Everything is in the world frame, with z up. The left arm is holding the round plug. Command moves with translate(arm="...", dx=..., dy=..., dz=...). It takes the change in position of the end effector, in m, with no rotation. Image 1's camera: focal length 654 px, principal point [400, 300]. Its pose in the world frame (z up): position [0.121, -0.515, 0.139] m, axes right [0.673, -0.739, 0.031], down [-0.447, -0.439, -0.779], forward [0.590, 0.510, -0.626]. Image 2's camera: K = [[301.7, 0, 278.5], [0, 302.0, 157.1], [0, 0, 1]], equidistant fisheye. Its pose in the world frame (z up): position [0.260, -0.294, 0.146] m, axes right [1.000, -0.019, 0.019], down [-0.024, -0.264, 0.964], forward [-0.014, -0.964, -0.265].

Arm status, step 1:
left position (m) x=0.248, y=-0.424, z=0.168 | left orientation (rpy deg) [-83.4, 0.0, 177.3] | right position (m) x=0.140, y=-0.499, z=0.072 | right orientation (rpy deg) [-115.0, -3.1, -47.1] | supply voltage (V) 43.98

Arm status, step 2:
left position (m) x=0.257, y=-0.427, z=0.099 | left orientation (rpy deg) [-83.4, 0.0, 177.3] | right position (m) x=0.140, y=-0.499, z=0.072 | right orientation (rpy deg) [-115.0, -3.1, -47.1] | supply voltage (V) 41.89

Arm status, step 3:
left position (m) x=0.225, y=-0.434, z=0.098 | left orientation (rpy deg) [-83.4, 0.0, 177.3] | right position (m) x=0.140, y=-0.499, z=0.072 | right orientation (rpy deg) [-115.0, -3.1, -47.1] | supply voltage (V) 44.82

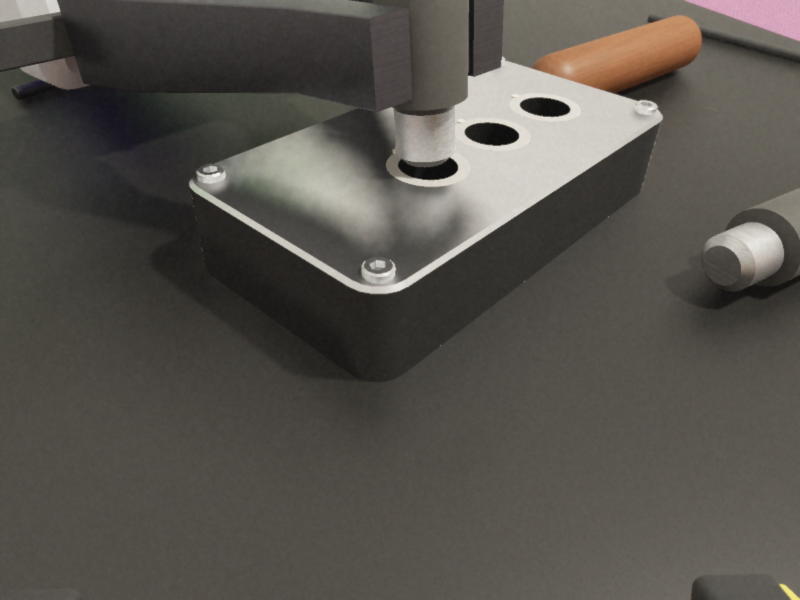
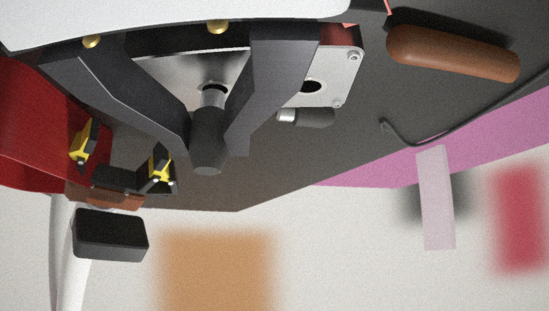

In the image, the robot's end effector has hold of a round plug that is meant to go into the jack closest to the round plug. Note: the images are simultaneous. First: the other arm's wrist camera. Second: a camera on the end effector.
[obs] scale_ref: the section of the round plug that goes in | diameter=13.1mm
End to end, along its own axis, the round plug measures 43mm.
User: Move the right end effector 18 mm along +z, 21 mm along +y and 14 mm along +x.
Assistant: translate(arm="right", dx=0.014, dy=0.021, dz=0.018)

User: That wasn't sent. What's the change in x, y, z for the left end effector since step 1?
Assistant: x=-0.023, y=-0.010, z=-0.070

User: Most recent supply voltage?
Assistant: 44.82 V
